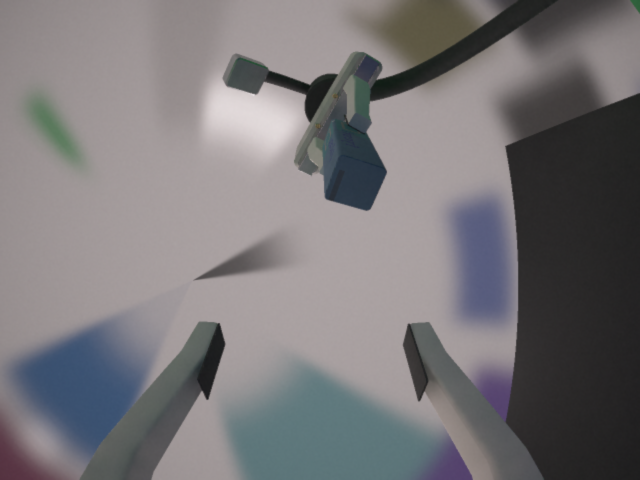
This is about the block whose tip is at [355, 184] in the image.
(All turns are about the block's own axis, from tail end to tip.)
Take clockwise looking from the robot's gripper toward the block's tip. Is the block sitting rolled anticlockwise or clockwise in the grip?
Clockwise
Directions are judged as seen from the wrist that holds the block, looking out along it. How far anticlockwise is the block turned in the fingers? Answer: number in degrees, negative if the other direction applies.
-11
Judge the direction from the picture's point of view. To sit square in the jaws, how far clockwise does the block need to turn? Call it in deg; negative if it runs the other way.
11
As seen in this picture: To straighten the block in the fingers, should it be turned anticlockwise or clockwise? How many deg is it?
11° clockwise
